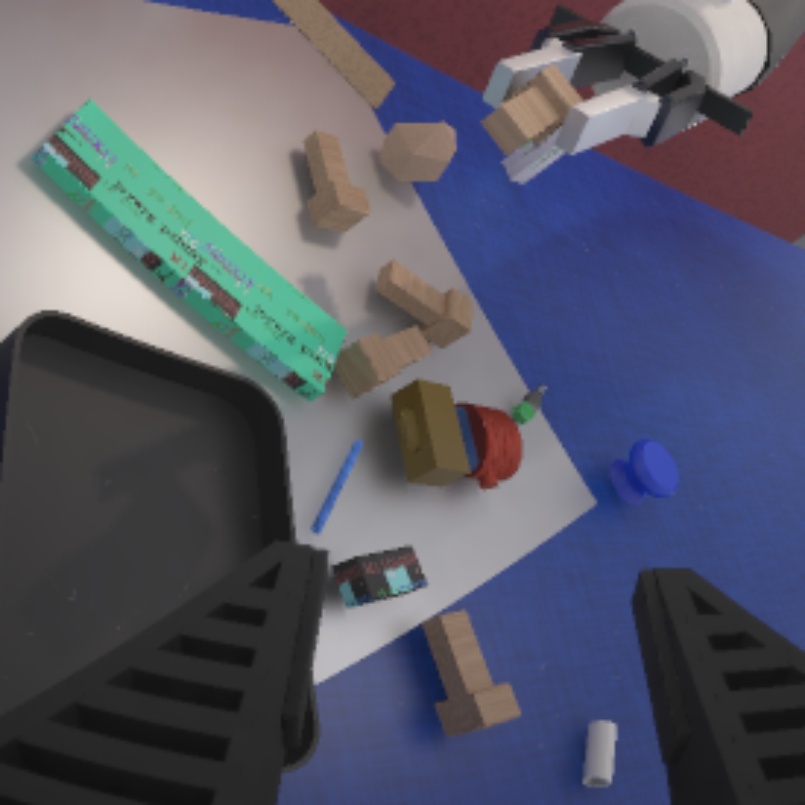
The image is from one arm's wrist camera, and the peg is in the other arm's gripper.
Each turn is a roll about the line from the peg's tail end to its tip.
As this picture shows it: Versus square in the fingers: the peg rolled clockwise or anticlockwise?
clockwise
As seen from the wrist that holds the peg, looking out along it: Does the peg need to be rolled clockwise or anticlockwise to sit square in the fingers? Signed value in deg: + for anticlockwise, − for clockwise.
-25
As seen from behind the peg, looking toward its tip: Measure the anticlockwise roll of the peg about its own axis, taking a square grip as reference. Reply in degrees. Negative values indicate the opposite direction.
25
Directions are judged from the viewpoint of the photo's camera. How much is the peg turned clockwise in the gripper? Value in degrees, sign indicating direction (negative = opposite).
25
